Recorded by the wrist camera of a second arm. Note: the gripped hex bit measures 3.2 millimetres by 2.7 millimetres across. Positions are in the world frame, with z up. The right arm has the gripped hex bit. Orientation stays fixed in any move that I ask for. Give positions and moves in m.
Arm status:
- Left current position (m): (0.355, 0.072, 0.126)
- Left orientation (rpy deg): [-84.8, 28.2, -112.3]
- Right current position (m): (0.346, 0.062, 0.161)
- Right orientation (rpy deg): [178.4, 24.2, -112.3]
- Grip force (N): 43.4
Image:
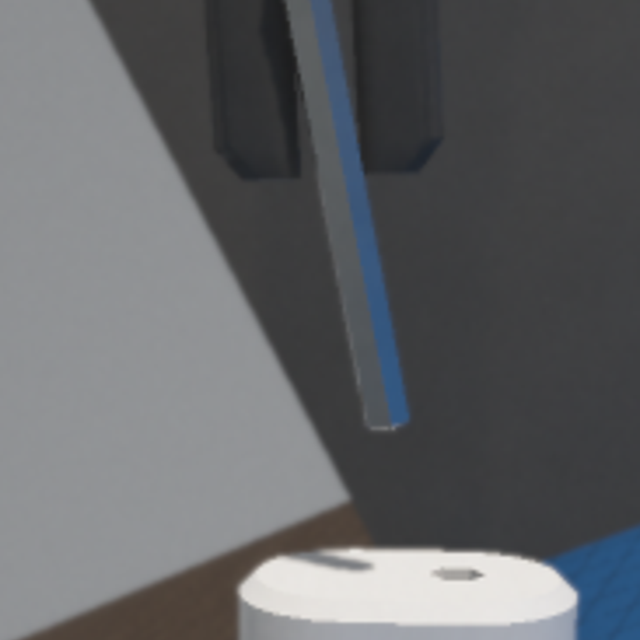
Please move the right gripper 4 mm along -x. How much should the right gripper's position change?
(-0.004, 0.000, 0.000)

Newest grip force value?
43.4 N
